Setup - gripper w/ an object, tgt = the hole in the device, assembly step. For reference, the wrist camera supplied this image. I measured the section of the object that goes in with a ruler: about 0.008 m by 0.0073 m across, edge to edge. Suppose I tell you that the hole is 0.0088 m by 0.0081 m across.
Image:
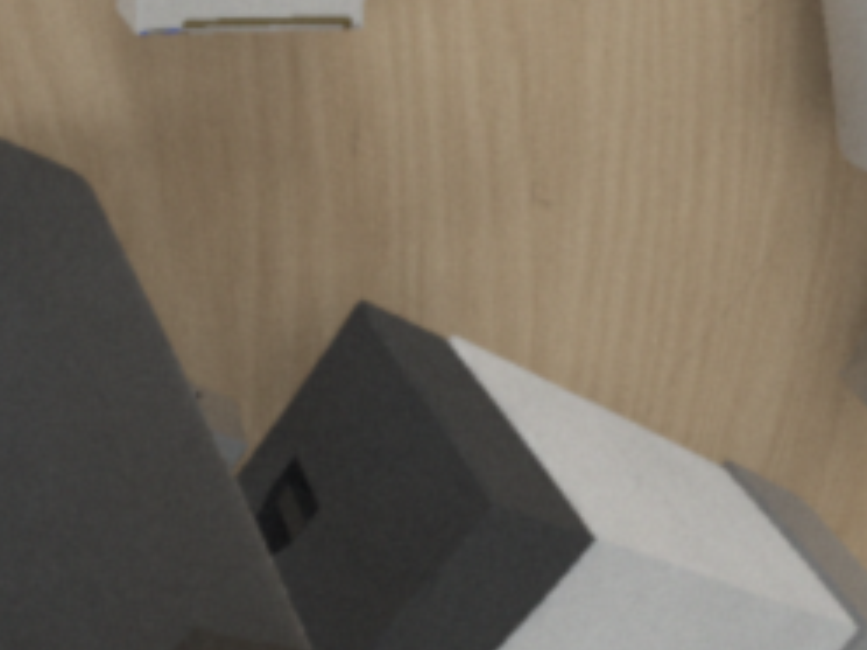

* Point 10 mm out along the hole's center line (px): (205, 482)
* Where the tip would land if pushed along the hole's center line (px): (289, 474)
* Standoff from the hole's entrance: 8.3 mm
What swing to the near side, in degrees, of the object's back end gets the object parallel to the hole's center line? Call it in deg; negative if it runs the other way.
6
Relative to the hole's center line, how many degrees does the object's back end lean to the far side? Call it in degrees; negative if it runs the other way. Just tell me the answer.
6
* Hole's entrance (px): (284, 509)
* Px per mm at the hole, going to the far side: 5.4
